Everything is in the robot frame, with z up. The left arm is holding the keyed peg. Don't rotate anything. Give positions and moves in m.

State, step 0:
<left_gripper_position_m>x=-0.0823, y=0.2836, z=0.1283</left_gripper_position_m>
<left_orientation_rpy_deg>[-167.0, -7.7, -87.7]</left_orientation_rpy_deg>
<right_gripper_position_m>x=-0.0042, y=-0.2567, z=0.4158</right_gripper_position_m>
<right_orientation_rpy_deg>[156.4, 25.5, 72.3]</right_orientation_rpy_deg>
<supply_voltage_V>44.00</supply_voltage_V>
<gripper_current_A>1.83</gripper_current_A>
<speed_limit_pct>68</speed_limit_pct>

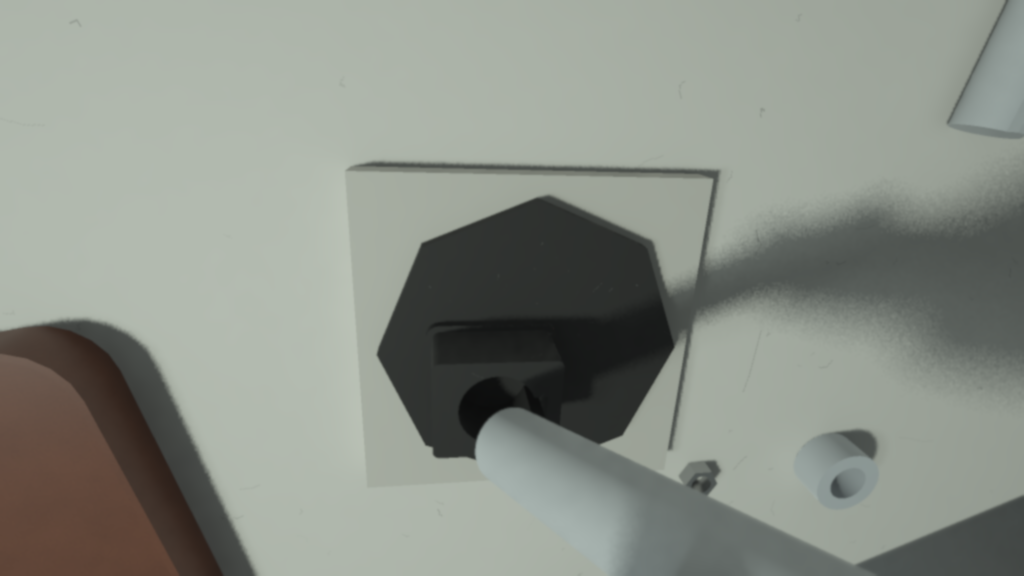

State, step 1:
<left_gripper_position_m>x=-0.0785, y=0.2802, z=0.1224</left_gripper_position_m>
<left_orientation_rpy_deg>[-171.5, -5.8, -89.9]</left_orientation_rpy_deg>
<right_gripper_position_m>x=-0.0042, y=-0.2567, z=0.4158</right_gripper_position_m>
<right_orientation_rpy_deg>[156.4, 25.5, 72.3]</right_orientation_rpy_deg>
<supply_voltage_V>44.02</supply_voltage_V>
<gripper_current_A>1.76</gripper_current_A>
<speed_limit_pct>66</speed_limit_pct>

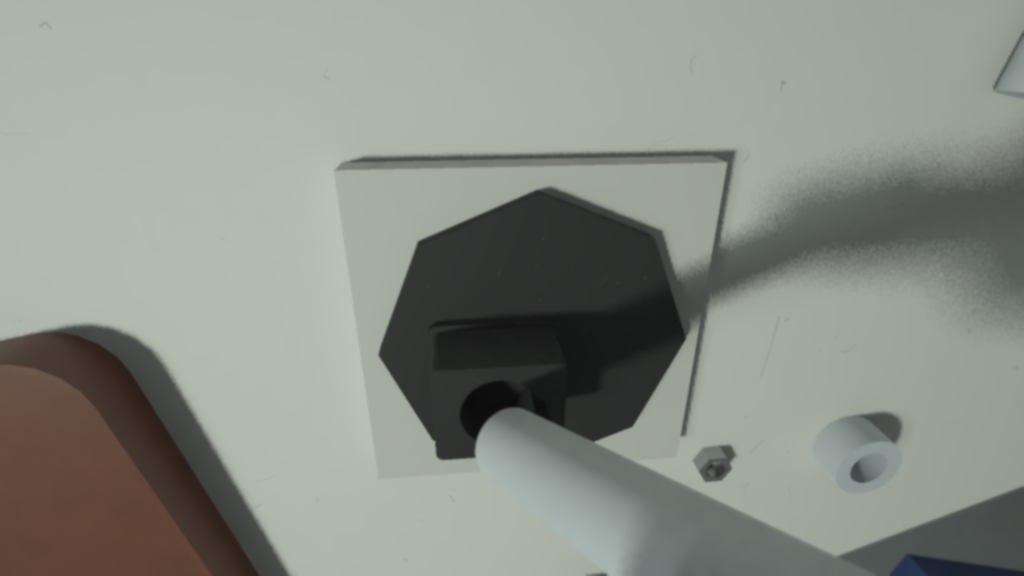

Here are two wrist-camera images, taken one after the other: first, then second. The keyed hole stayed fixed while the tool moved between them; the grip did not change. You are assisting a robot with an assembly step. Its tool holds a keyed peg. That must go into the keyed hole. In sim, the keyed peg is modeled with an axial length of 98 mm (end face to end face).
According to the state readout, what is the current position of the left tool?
x=-0.0785, y=0.2802, z=0.1224
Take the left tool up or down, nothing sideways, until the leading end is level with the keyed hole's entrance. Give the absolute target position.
x=-0.0785, y=0.2802, z=0.1095
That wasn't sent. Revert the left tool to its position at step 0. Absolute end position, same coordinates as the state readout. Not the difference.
x=-0.0823, y=0.2836, z=0.1283
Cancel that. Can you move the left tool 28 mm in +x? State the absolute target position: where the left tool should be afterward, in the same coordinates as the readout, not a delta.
x=-0.0505, y=0.2802, z=0.1224
